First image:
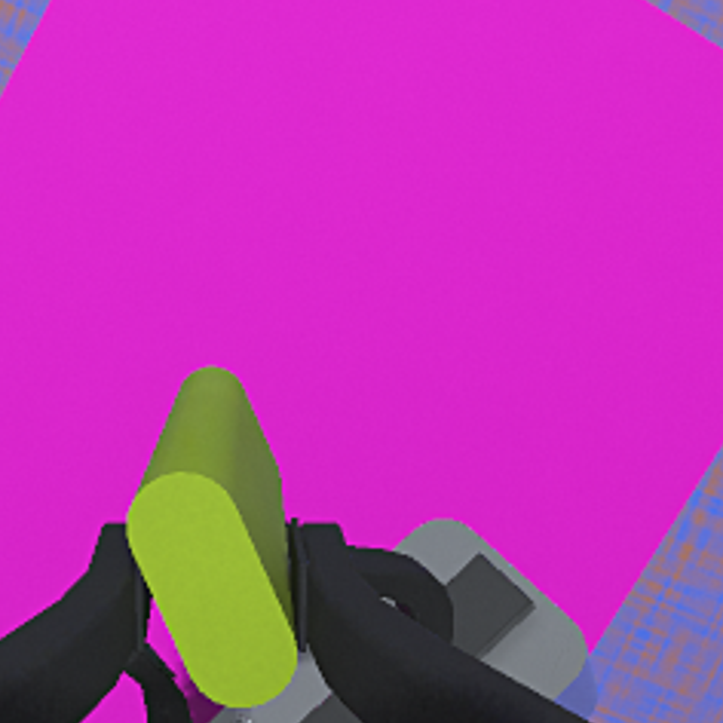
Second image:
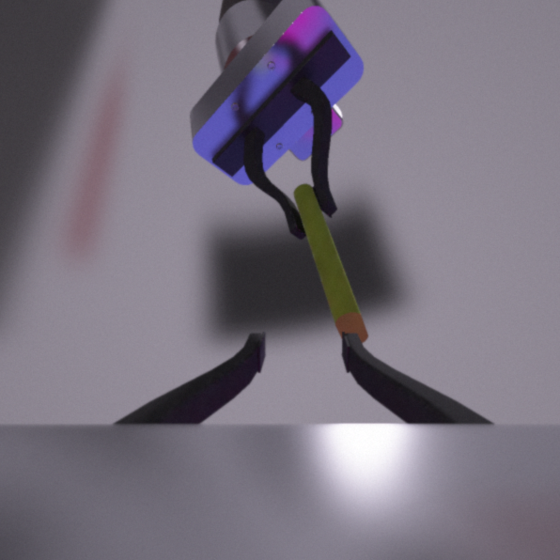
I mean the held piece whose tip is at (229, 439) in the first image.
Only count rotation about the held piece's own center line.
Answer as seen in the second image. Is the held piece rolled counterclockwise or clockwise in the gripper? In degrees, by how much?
clockwise, 24°
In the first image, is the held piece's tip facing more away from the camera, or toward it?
away
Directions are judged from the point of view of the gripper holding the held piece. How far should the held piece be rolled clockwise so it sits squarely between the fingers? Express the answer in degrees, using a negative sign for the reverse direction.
24
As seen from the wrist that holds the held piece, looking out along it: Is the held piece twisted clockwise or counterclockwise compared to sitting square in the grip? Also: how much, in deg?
counterclockwise, 24°
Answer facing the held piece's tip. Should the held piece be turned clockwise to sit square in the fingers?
no
